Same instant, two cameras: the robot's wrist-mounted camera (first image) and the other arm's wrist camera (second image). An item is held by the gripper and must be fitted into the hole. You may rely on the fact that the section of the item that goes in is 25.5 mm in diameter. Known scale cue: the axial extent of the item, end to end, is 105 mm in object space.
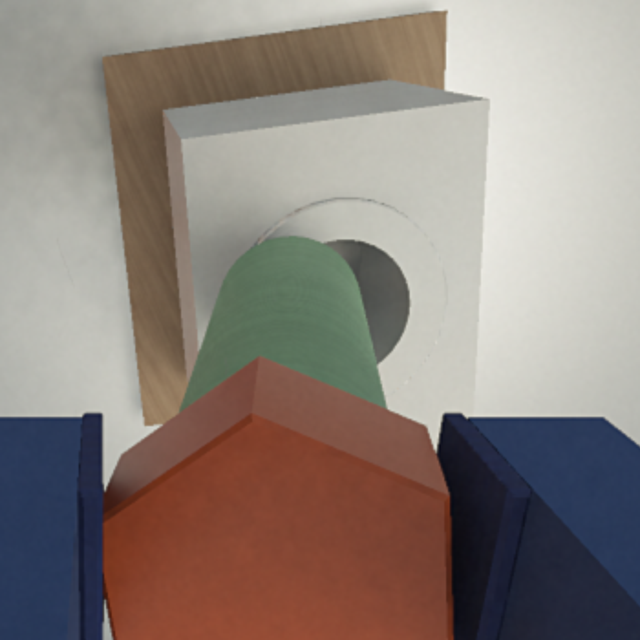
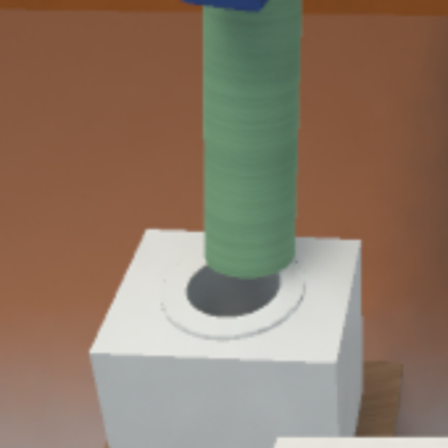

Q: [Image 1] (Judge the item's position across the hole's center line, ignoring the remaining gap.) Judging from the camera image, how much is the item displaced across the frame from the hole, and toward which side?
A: 10.0 mm toward the left
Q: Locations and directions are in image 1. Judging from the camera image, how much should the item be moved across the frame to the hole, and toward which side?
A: 10.0 mm toward the right
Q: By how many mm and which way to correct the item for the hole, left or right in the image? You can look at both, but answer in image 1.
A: 10.0 mm right
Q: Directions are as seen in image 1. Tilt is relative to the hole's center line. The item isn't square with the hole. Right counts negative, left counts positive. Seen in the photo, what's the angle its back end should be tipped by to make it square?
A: -10°
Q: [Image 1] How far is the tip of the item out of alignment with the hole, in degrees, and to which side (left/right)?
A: 10 degrees, right
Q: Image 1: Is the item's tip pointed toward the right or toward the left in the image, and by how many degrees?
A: Toward the right, 10°
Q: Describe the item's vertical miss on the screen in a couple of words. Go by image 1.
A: Too far up
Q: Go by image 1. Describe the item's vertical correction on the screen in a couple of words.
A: Move it down
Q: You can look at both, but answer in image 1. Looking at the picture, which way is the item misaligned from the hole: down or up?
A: Up
